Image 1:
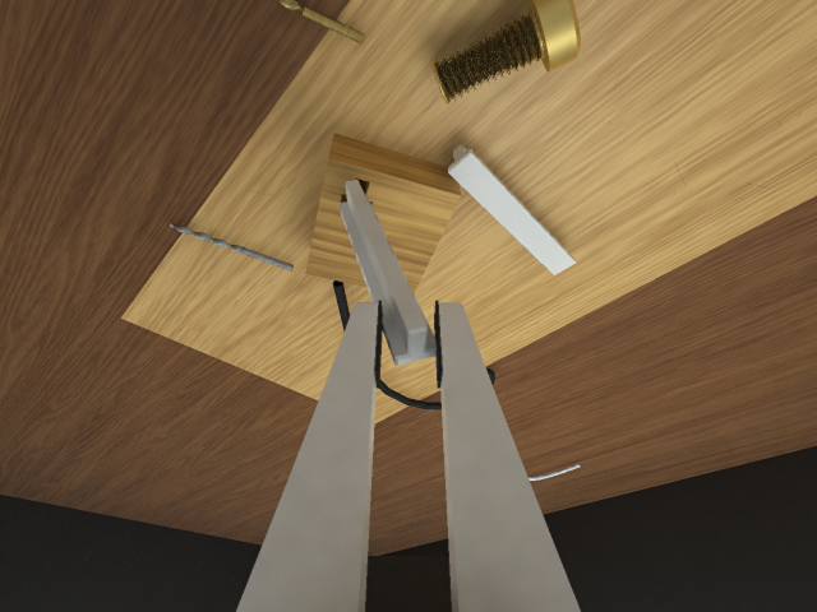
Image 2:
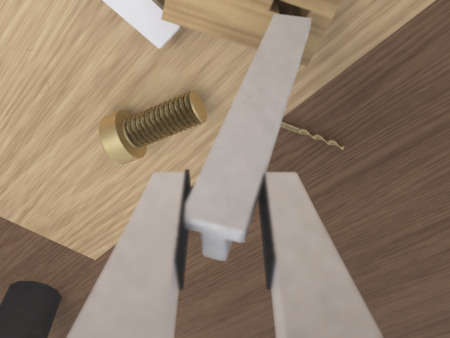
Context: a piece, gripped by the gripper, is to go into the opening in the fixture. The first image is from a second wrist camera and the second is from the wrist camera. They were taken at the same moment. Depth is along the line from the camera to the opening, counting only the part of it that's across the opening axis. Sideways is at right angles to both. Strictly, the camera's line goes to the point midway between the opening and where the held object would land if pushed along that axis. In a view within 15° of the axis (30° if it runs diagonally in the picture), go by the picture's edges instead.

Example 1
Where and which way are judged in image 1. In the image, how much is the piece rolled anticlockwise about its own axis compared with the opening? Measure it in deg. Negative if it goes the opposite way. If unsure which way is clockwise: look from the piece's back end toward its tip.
18
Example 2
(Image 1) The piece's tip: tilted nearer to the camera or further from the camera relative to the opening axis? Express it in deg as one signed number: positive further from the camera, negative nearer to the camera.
8
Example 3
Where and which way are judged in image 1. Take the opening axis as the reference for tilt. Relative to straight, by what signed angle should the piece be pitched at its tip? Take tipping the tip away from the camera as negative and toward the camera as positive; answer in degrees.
+8°
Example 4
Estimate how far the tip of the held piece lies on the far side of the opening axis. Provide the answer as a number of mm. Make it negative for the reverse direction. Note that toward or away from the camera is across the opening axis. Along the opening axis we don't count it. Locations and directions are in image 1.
-1.5
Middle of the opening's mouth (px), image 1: x=358, y=194
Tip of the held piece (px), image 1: x=352, y=194
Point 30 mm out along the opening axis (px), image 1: x=353, y=238
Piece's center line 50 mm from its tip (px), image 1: x=382, y=263
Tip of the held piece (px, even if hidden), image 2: x=291, y=32
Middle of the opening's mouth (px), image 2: x=284, y=23
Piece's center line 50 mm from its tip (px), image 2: x=258, y=121
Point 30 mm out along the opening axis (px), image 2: x=295, y=63
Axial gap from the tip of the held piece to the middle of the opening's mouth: 3.2 mm
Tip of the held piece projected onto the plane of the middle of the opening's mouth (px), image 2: x=290, y=29
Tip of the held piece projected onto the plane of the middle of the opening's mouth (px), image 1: x=353, y=189
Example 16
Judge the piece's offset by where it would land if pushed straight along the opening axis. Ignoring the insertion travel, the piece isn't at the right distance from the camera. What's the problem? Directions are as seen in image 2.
It's too far from the camera.
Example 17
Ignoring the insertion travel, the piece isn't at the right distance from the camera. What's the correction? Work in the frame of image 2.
Bring it closer to the camera.
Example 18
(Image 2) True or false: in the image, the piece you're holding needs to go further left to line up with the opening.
True
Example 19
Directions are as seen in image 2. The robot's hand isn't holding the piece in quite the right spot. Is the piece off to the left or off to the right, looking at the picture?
It's off to the right.
